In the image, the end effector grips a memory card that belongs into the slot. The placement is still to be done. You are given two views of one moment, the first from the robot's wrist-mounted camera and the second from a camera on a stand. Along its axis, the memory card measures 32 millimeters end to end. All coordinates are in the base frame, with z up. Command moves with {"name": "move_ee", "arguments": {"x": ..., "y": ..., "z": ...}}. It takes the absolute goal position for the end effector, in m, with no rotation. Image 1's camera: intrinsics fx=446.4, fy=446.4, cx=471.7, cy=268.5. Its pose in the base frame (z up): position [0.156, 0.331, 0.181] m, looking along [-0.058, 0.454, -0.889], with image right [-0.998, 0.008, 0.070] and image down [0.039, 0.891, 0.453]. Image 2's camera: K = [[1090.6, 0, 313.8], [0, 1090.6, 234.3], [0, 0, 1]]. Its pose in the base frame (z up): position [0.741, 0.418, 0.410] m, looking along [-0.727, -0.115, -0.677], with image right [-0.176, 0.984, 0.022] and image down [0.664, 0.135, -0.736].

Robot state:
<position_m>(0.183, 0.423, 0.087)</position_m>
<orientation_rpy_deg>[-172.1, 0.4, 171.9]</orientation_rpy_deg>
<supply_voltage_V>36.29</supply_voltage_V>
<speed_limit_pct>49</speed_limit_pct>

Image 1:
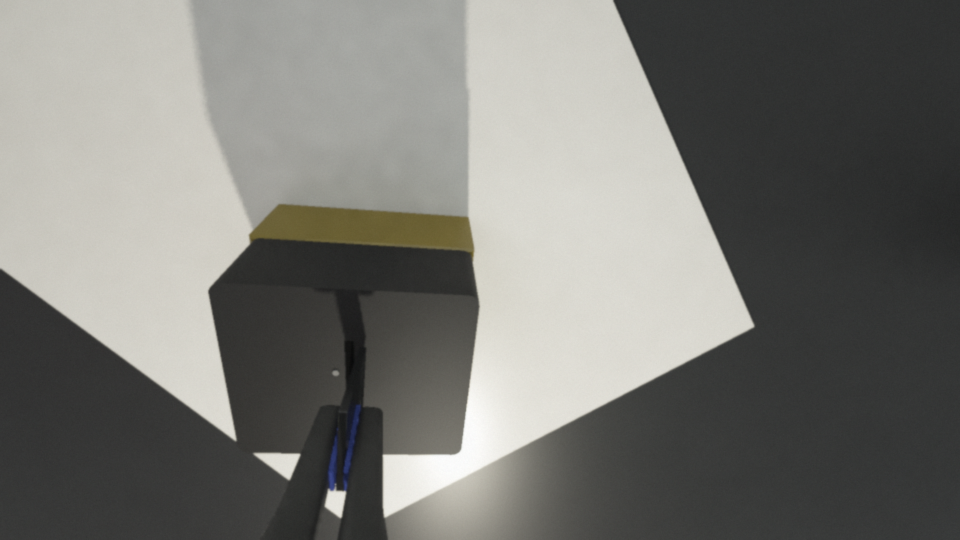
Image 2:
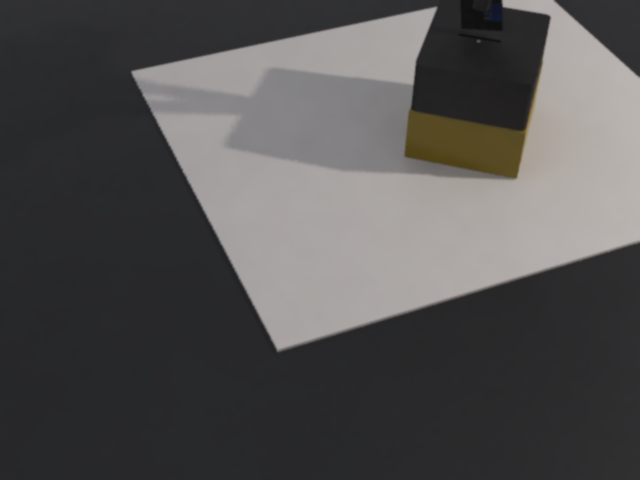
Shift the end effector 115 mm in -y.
{"name": "move_ee", "arguments": {"x": 0.183, "y": 0.308, "z": 0.087}}
